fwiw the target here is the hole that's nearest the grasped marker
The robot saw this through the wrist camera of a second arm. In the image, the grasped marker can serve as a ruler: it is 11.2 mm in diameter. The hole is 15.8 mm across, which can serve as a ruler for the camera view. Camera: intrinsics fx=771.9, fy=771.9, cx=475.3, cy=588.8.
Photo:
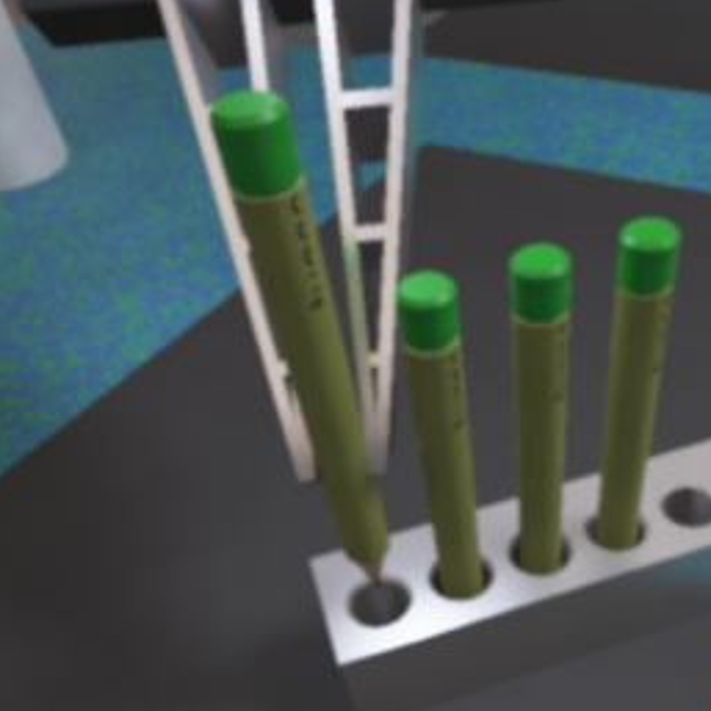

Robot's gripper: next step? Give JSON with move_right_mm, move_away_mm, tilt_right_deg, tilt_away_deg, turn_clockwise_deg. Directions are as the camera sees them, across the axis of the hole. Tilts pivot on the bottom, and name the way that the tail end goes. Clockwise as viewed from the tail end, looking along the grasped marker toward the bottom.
{"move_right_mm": -0.5, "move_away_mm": 0.9, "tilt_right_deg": 0, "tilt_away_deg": 0, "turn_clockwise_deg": 0}
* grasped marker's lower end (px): (377, 584)
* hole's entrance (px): (379, 600)
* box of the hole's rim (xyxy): [349, 577, 409, 625]
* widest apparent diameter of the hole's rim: 60 px
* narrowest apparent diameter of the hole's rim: 46 px
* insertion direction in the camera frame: [0.07, 0.62, 0.79]
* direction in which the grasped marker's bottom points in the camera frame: [0.07, 0.61, 0.79]
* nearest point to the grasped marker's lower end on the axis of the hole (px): (374, 582)
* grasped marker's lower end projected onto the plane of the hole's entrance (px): (382, 602)
